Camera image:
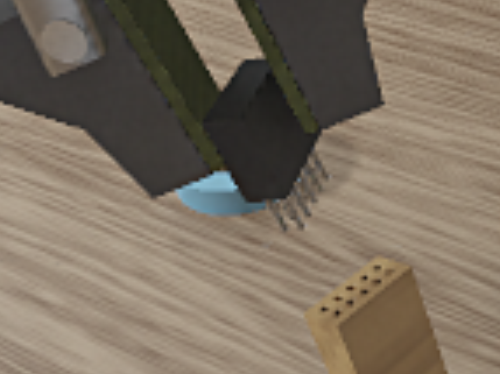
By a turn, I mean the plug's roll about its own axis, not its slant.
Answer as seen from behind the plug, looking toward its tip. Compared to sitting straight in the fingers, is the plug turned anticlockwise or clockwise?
clockwise

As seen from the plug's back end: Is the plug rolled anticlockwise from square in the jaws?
no

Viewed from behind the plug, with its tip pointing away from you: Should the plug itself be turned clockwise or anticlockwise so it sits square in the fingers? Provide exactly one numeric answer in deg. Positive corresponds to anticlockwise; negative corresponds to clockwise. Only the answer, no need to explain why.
25
